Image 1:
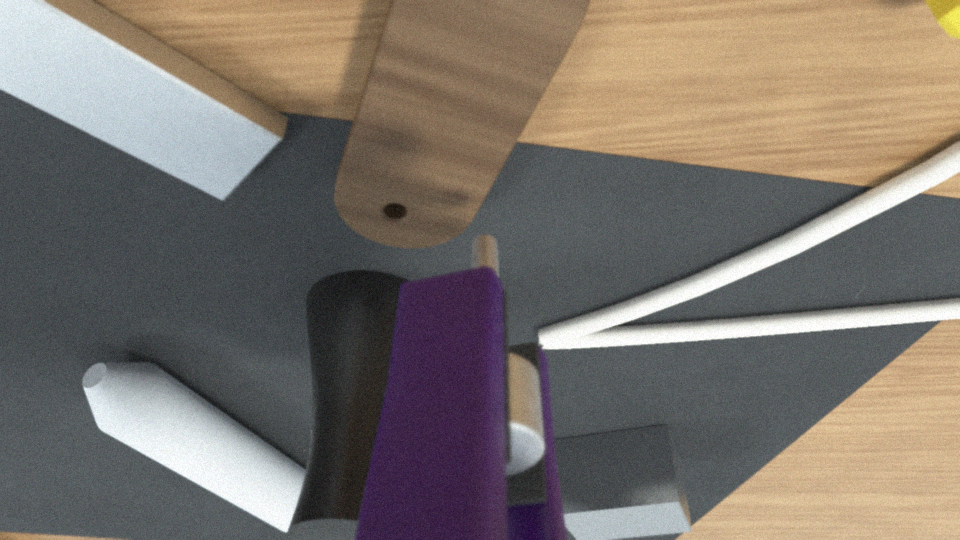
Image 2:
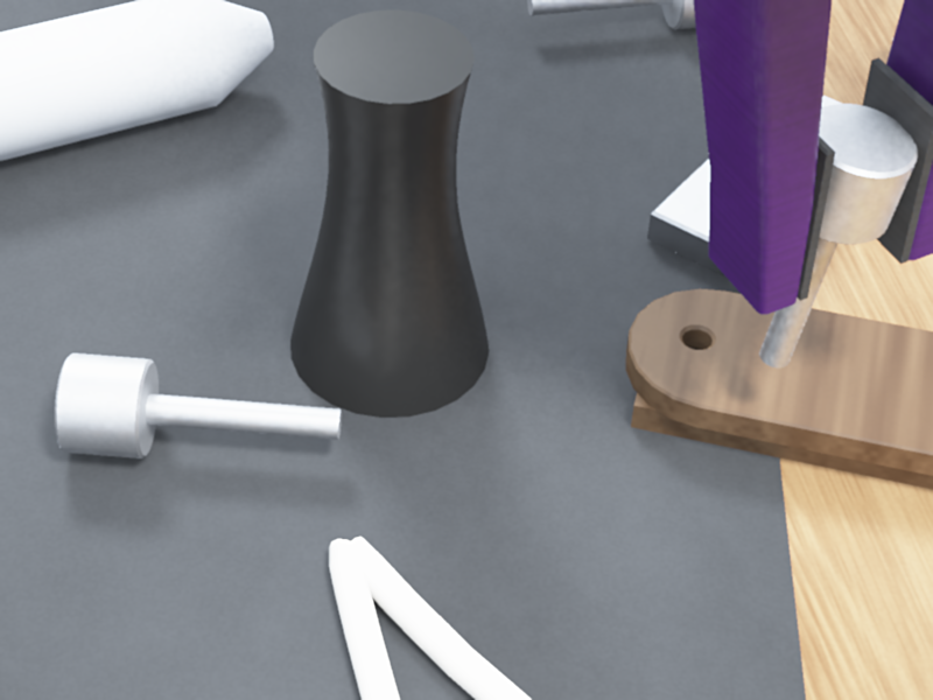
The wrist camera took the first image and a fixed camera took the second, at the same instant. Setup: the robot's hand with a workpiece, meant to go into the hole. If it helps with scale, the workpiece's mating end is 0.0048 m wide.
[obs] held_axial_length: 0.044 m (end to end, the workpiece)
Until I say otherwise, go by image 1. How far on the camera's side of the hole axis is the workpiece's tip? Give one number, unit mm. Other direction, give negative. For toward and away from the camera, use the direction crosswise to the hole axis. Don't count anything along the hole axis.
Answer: 8
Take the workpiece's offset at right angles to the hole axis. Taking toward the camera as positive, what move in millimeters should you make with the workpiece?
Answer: -8 mm
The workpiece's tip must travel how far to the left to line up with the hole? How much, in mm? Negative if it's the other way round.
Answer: 18
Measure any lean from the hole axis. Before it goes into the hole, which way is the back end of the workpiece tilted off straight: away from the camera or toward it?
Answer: The back end is tilted 7° toward the camera.
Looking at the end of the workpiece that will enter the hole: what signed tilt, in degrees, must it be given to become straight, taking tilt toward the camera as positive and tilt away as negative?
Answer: 7°
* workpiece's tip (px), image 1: [484, 243]
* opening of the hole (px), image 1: [395, 213]
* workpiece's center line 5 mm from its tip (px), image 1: [485, 263]
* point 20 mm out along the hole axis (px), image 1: [386, 292]
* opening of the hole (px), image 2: [697, 337]
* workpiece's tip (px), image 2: [774, 356]
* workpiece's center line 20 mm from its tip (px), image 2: [812, 262]
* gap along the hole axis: 13 mm
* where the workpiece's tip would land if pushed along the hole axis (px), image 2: [761, 415]
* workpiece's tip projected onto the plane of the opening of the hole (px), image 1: [485, 192]
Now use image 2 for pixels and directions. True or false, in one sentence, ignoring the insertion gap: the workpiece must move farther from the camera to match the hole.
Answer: True, it must move farther from the camera.
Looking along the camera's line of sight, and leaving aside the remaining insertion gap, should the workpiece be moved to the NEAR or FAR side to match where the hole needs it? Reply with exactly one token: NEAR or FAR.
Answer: FAR
